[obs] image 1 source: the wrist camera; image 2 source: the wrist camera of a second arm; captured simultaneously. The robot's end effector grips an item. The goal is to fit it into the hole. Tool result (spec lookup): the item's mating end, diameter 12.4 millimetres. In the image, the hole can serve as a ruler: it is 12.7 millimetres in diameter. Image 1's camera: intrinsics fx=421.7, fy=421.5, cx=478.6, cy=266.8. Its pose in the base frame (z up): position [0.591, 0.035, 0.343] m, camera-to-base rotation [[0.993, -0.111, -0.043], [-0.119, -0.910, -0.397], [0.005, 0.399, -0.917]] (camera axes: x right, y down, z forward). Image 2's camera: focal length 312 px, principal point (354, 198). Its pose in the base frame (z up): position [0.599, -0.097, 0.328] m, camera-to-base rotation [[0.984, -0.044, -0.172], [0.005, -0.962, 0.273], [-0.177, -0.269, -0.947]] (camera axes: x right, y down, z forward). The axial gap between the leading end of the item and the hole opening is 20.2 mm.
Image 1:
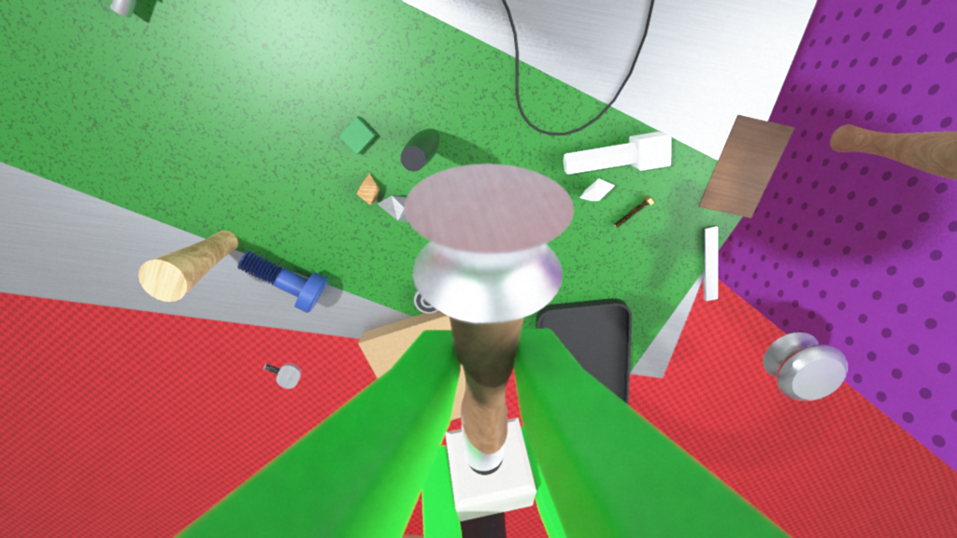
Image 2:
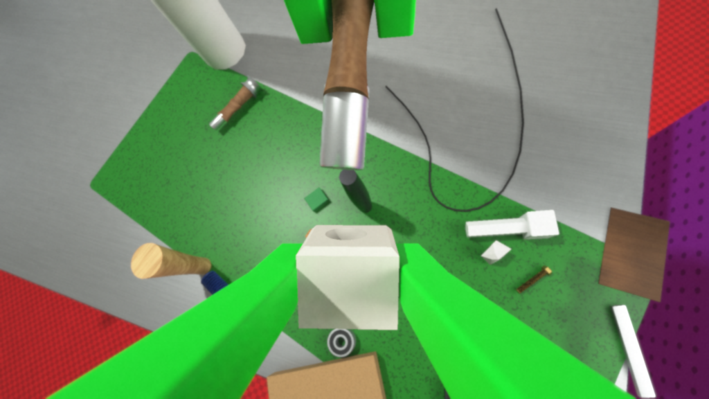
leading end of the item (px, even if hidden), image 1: (483, 450)
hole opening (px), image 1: (484, 455)
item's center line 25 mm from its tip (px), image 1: (484, 405)
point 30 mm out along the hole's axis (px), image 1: (482, 423)
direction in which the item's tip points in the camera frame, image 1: [0.00, 0.76, 0.64]
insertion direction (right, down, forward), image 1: [0.03, 0.65, 0.76]
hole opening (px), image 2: (346, 233)
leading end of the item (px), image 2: (341, 168)
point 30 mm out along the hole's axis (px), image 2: (345, 132)
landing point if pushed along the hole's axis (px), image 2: (342, 238)
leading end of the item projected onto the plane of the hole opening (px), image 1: (484, 469)
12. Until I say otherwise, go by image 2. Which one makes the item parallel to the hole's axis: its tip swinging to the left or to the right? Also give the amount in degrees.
4 deg right
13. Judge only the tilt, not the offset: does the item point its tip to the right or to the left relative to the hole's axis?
left
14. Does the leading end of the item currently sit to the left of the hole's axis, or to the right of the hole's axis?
left
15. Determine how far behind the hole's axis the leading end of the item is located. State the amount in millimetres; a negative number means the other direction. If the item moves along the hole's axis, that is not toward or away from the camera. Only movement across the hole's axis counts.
-4.5
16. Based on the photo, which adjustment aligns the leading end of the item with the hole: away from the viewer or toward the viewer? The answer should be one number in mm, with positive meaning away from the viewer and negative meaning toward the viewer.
4.5
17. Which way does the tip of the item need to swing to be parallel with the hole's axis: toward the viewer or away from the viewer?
away
